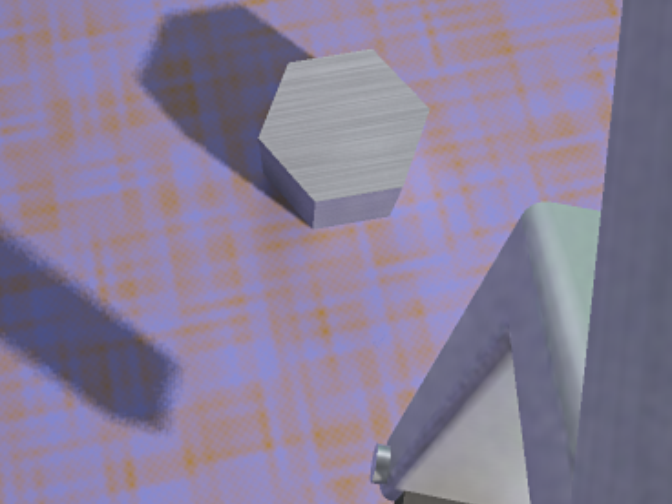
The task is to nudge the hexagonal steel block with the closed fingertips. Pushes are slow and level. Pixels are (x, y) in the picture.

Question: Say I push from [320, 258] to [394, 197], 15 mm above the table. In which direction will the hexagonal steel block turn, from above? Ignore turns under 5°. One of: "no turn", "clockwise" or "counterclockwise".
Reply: counterclockwise
